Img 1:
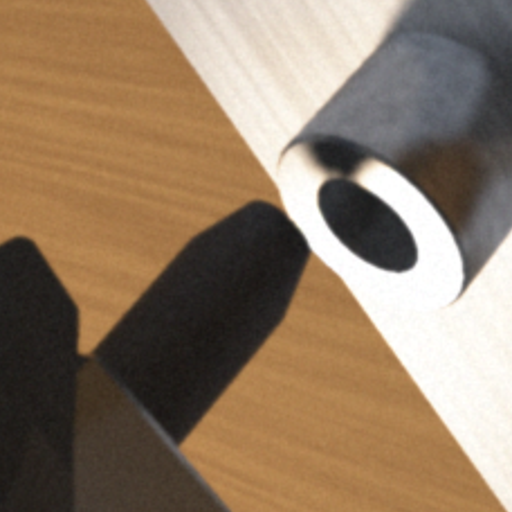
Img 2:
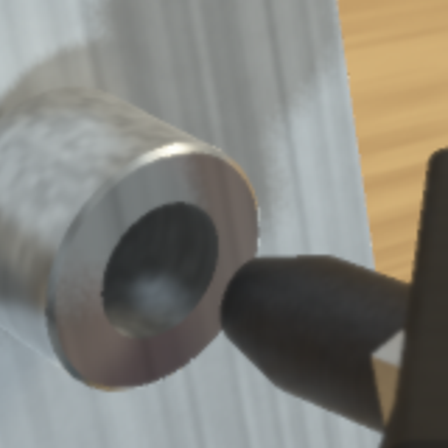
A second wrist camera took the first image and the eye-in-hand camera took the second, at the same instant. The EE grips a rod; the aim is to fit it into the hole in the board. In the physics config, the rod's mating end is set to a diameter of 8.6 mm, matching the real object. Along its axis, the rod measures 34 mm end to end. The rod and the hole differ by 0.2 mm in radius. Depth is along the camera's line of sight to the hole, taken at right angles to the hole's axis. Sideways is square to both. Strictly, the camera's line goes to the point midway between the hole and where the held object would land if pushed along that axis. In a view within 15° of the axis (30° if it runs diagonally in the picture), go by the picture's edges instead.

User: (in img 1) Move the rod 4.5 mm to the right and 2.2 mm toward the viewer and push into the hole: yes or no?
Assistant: No. Tilt the rod's tail end 6 degrees toward the viewer, pivoting on its tip. Then make that move, and push it straight in.
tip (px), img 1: (280,228)
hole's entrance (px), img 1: (366,226)
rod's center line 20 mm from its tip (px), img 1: (99,439)
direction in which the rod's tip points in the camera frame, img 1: [0.64, -0.63, 0.44]
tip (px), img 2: (253,300)
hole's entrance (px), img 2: (161,270)
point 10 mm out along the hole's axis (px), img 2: (263,331)
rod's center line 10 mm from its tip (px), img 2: (367,346)
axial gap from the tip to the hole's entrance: 3.6 mm
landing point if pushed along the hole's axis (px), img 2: (218,280)
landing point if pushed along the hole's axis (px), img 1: (308,196)

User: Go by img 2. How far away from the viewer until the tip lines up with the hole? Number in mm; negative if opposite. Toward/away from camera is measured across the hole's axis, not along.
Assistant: -4.9

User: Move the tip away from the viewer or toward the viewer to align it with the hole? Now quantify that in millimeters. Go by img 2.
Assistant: toward, 4.9 mm
